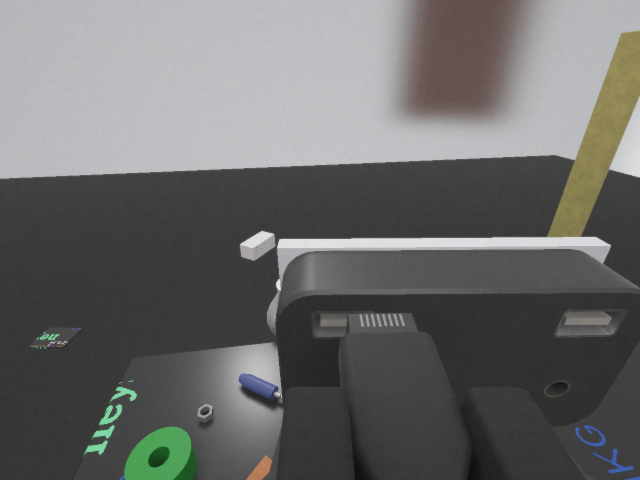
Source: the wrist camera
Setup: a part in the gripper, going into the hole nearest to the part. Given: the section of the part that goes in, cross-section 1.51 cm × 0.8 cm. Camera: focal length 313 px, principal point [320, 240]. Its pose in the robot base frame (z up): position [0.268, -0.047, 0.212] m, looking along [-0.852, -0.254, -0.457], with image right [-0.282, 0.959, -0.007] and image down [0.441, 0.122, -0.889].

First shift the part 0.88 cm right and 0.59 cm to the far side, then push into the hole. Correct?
Not yet. That move goes the wrong way. Tilt the part's rear end 8° to the near side, pivoting on its leading end. Move the part 0.88 cm left and 0.59 cm to the far side. Then push it straight in.
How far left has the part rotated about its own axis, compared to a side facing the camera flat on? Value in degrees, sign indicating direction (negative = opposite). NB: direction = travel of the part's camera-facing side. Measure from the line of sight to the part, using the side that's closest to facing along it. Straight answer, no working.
-15
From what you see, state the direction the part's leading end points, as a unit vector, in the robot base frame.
[-0.94, -0.30, 0.13]
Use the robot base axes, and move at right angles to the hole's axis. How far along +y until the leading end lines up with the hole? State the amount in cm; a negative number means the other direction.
-0.73
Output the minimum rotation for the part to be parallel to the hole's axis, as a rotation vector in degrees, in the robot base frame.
[2, -7, -1]
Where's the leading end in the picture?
[377, 324]
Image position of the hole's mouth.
[342, 325]
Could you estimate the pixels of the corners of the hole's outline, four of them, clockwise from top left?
[314, 313], [372, 312], [370, 336], [314, 336]
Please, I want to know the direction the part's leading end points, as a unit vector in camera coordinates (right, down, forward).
[-0.03, -0.57, 0.82]
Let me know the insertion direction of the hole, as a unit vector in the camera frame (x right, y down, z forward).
[0.00, -0.46, 0.89]
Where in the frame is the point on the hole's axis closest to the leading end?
[345, 346]
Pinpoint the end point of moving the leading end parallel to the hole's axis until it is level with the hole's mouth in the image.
[373, 303]
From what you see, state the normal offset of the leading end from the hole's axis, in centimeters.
1.06
